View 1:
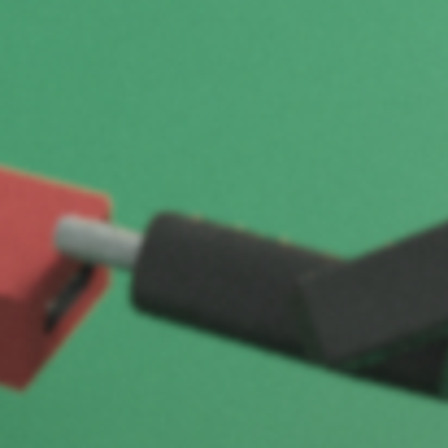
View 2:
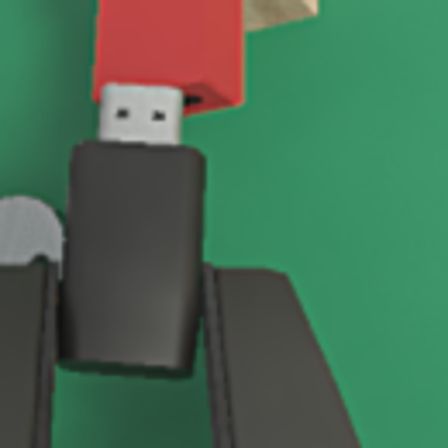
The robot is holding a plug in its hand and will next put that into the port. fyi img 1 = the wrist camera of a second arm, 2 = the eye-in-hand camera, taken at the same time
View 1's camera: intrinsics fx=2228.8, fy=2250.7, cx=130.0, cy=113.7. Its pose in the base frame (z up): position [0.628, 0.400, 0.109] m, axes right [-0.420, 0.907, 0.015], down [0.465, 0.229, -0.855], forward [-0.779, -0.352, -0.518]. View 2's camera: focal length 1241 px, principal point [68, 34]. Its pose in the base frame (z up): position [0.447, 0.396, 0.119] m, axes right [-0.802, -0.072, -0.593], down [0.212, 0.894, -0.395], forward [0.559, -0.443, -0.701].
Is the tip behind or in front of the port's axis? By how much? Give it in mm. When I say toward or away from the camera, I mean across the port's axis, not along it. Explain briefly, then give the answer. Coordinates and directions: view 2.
View 2: tip at [142, 89], port at [166, 104]
View 1: tip at [74, 236], port at [71, 294]
Let g be the gap along the axis, d the offset away from view 2's camera, and s the offset to the right in view 2
s ≈ -2.6 mm
In view 2 it looks -1.5 mm out along the axis: 0.92 g + 0.4 d = -1.5
In view 1 it looks -3.9 mm across the axis (down is positive): 1.0 d - 0.08 s = -3.9
Solving: g = 0.2 mm, d = -4.1 mm
Answer: 4.1 mm in front

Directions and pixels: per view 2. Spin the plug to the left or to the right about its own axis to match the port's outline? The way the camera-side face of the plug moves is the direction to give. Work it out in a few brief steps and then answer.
Across its tip, its midline runs from [102, 86] to [182, 92]
Matched to the port, that would run from [109, 96] to [176, 82]
So it's rolled about 35° to the right
Answer: left

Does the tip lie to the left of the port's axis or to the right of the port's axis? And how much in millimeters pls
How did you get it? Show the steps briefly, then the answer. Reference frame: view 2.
Tip at [142, 89], port at [166, 104]
Gap along the axis ≈ 0.2 mm
Pushed straight in, it lands at [142, 87]
Its miss has a component of 25.1 px to the left
Scale that way ≈ 9.61 px/mm
Offset = 25.1 / 9.61 = 2.6 mm
Answer: 2.6 mm left

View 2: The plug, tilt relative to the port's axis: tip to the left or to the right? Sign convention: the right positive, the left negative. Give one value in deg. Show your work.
Tip at [142, 89]
20 mm back along its center line: [130, 280]
If it were straight, that would be at [132, 280]
The difference has a component of 2.0 px to the left
At about 10.45 px/mm, that's 2.0 / 10.45 = 0.2 mm
Its tail end leans asin(0.2 / 20) = 1° that way, so its tip points to the right
Answer: 1

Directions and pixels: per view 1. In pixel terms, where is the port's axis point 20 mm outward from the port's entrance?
[340, 372]

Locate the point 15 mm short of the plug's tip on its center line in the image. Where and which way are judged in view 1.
[276, 295]

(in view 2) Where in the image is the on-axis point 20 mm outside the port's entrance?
[159, 291]

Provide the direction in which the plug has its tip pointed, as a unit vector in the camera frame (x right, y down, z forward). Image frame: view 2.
[0.08, -0.90, 0.43]

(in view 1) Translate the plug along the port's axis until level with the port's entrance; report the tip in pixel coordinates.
[71, 235]

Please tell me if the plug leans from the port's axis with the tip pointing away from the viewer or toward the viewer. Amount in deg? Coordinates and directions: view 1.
0°

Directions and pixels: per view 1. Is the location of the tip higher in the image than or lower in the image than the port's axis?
higher

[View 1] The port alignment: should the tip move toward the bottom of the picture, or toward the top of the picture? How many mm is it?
3.9 mm down
